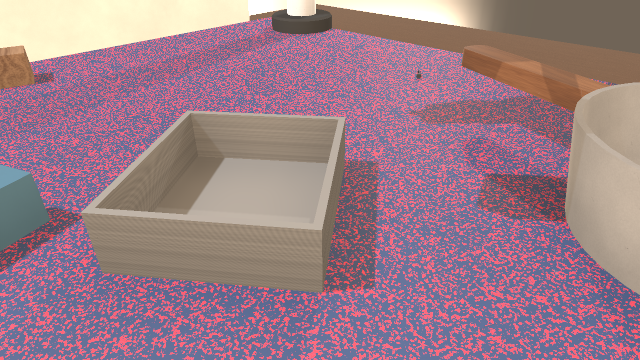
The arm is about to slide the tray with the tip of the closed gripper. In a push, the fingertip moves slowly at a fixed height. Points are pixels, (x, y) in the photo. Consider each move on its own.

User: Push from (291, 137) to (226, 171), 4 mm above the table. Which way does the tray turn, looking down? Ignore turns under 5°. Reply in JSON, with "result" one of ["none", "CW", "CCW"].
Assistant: {"result": "CCW"}

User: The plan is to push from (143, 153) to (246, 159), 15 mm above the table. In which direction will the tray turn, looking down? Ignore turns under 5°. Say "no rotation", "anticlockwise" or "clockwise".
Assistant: clockwise

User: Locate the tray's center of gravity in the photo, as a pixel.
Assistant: (242, 192)

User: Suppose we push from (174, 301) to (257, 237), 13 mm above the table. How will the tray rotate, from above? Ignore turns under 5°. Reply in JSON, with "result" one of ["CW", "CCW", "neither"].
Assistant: {"result": "CCW"}

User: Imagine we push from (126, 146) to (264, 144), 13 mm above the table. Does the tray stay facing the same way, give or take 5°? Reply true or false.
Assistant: false
